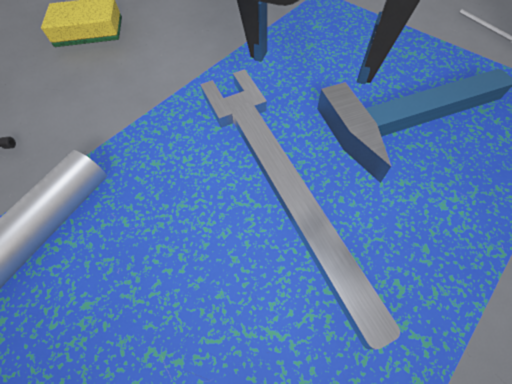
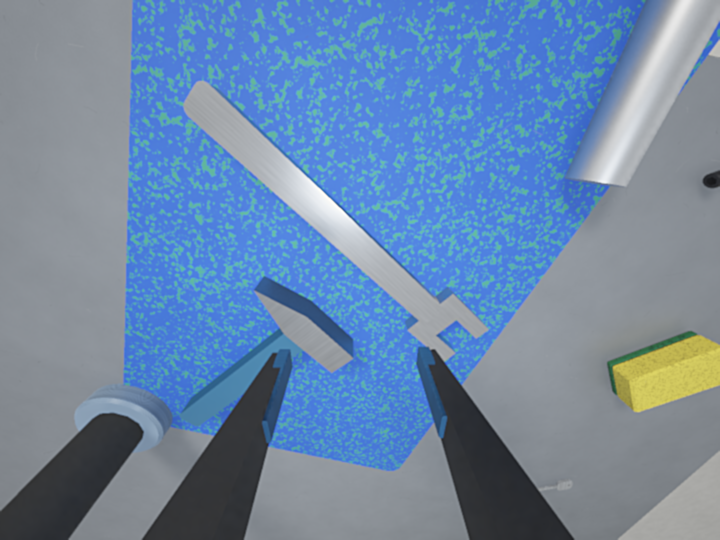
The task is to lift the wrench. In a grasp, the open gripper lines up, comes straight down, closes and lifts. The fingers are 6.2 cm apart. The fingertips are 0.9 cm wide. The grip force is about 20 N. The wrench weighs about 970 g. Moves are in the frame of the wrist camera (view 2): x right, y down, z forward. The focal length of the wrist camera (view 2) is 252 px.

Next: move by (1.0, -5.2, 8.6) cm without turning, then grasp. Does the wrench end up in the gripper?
No.
